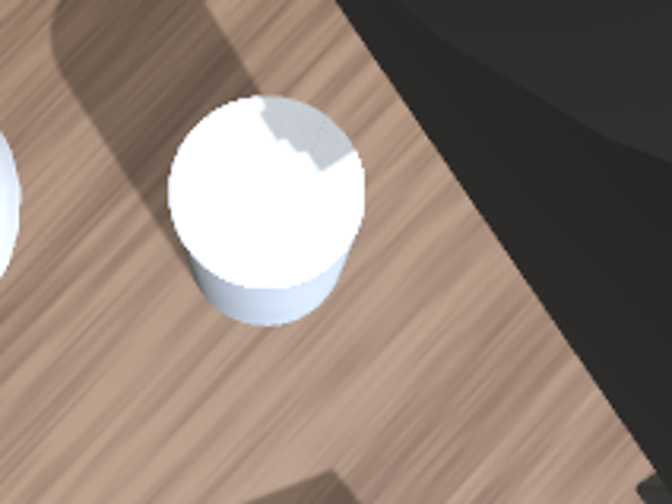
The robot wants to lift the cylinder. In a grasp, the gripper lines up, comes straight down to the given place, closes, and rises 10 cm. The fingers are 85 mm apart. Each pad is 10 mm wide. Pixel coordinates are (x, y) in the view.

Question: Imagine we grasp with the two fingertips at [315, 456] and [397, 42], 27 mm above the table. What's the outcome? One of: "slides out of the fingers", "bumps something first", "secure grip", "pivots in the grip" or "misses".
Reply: slides out of the fingers
